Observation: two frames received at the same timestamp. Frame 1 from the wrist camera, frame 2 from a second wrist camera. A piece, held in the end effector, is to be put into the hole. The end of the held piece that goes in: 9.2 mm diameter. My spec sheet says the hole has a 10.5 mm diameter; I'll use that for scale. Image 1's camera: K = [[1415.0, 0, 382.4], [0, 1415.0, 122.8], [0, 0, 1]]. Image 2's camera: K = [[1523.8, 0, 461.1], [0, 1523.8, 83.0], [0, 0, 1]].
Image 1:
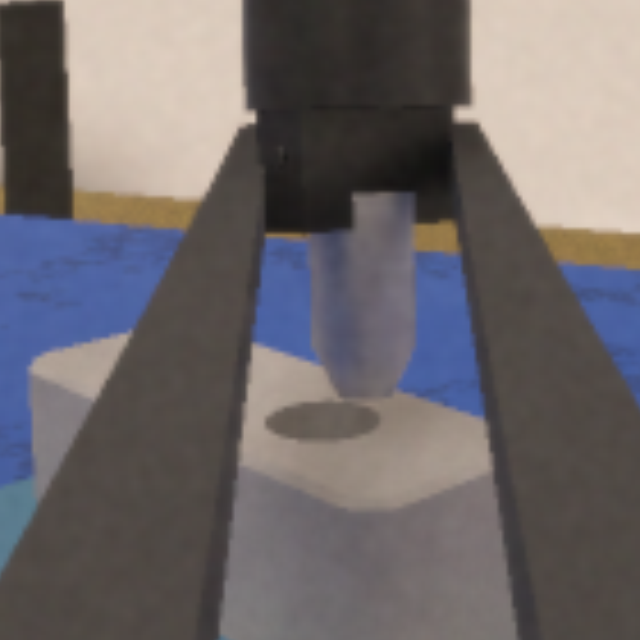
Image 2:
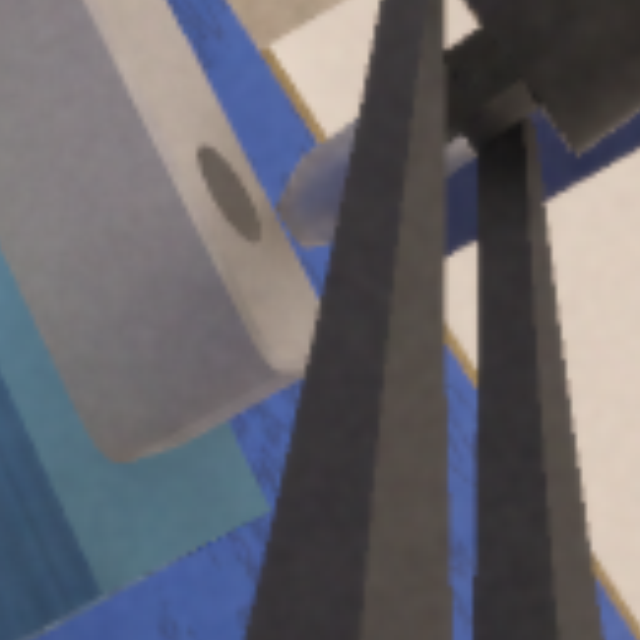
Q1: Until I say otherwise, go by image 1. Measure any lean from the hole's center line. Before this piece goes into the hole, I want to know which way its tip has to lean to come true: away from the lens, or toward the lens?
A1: Away from the lens
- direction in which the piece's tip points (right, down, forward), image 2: [-0.81, 0.58, 0.01]

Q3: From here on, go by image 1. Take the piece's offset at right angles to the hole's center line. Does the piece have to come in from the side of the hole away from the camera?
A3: No

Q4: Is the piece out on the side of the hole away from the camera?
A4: No
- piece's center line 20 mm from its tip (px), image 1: [359, 167]
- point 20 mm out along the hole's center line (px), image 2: [414, 87]
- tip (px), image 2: [290, 227]
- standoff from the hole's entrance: 4 mm
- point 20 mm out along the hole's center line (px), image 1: [318, 204]

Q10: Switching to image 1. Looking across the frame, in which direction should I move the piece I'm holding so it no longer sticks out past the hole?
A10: To the left.

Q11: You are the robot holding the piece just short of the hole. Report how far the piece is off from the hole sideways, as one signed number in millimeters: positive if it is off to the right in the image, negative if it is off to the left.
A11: +4 mm
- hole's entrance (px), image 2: [230, 194]
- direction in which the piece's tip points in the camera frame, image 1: [0.03, 1.00, -0.01]
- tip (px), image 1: [365, 395]
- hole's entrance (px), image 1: [323, 420]
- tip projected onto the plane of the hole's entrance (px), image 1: [366, 435]
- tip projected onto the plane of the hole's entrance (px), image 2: [257, 246]

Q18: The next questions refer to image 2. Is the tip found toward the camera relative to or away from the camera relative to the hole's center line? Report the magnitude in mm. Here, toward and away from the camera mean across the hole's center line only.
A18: 1 mm toward

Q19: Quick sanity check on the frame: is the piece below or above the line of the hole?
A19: Below

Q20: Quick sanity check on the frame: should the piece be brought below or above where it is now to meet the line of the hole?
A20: Above
